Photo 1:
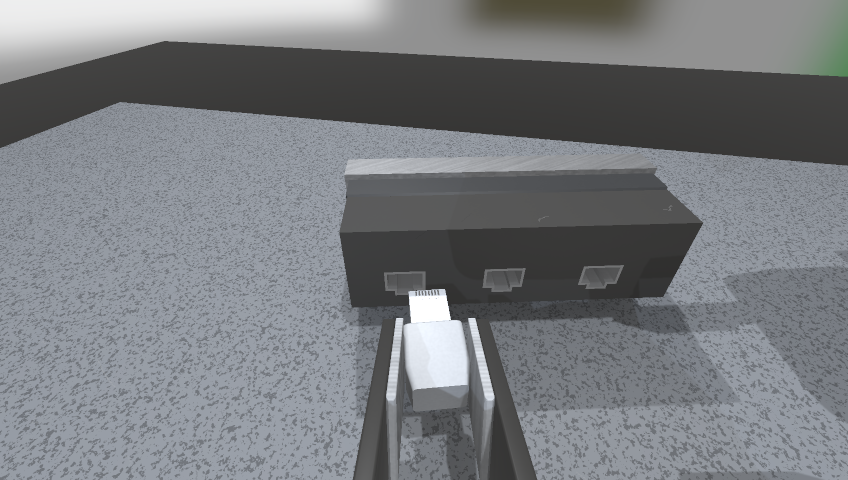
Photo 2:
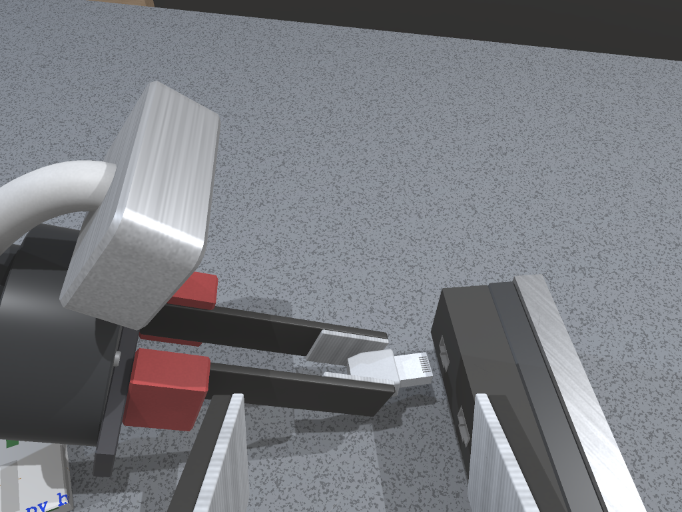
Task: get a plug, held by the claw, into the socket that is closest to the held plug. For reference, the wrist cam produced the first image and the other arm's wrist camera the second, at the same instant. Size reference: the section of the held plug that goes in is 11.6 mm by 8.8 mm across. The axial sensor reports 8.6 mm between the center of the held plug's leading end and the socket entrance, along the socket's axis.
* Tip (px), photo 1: [426, 296]
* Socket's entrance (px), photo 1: [405, 281]
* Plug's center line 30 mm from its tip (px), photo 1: [438, 382]
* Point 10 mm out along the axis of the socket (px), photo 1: [405, 303]
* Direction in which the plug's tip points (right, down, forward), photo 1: [-0.09, -0.59, 0.80]
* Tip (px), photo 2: [428, 367]
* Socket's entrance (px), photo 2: [444, 353]
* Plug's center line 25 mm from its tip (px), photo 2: [371, 375]
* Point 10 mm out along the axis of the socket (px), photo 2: [421, 355]
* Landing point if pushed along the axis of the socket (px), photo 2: [448, 365]
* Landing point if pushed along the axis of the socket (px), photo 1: [425, 278]

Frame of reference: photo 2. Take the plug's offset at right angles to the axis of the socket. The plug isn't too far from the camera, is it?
No, it isn't.

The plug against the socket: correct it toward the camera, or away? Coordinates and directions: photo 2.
away

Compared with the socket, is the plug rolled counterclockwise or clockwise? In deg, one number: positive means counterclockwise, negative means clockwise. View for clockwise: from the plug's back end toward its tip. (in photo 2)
0

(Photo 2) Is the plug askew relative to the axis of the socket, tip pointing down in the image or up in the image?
Up

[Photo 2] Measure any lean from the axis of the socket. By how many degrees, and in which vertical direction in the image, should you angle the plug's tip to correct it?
2° down

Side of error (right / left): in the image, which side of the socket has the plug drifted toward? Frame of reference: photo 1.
Right

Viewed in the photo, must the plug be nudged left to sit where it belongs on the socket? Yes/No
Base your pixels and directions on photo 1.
Yes
